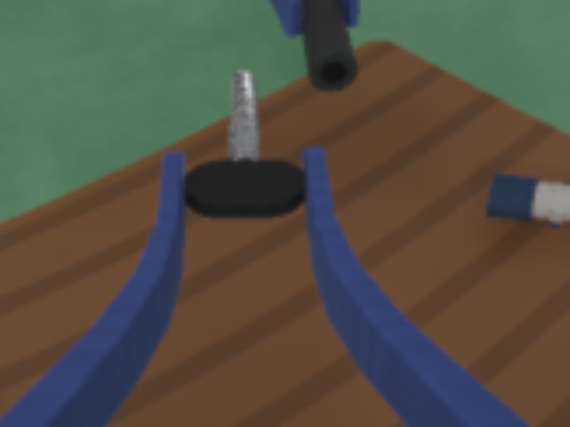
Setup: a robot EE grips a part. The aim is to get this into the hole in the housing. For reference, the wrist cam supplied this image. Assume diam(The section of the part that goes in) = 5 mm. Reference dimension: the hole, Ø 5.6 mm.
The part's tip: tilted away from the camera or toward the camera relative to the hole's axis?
away
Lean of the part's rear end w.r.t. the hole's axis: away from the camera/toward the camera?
toward
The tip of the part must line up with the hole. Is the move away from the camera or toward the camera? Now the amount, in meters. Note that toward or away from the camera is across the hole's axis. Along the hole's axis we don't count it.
away, 0.002 m
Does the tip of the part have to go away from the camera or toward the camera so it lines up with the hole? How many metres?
away, 0.002 m
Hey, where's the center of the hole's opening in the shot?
(333, 72)
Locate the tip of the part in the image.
(243, 80)
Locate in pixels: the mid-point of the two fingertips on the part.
(244, 170)
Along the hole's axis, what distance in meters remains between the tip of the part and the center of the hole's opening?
0.002 m
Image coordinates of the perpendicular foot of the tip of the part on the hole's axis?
(334, 78)
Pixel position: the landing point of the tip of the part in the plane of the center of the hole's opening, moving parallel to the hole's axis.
(243, 74)
